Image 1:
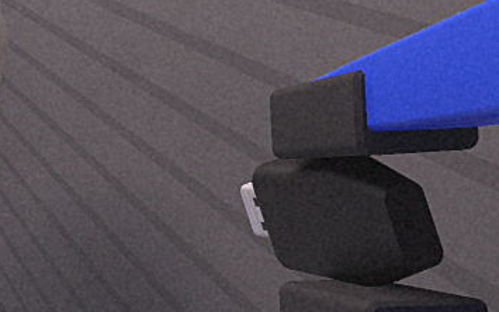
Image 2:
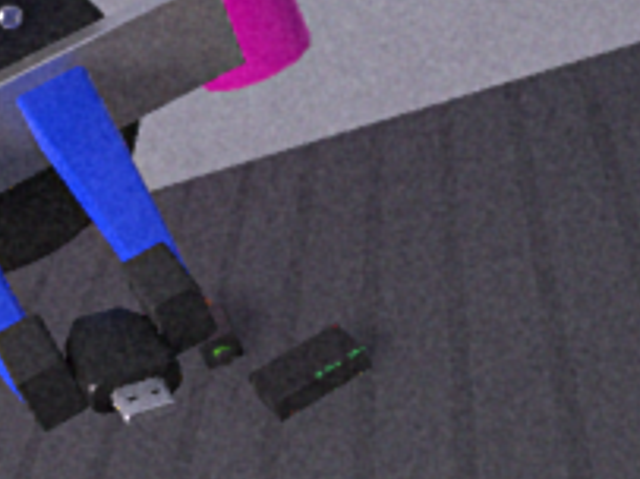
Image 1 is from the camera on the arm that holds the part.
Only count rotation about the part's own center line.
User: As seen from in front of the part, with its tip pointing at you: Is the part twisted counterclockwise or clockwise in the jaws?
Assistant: Clockwise
